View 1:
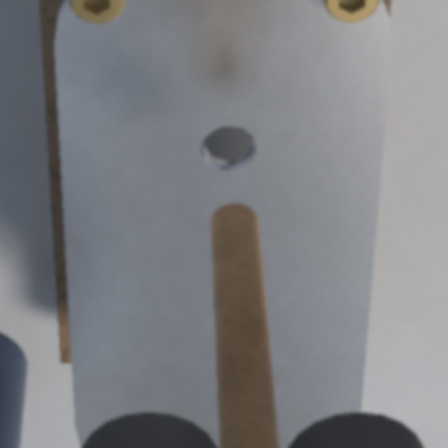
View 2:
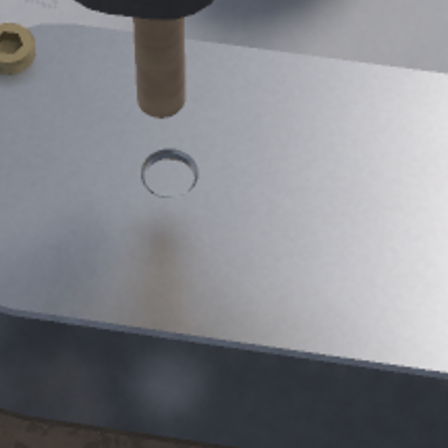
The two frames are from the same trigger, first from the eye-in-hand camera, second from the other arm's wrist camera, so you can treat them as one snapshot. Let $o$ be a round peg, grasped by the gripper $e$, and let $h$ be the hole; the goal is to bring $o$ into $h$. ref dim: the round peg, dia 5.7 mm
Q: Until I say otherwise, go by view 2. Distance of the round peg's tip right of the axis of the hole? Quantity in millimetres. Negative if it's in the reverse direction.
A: -1.0
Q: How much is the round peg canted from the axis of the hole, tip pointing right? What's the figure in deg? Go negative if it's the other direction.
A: 1
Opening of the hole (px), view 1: x=228, y=148
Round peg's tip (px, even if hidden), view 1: x=234, y=218
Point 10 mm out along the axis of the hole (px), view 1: x=231, y=196
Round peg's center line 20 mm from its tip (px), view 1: x=242, y=337
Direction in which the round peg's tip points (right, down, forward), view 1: [0.00, -0.45, 0.89]
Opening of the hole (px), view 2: x=169, y=173
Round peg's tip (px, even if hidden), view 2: x=161, y=101
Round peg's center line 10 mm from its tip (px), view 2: x=159, y=51
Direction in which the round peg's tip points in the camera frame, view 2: [0.05, 0.43, 0.90]
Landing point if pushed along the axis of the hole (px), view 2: x=161, y=171
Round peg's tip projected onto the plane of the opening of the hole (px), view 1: x=229, y=141
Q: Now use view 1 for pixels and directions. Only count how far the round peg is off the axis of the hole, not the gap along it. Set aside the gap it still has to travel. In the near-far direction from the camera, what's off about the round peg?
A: It's too near the camera.
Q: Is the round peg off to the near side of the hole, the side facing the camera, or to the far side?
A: near
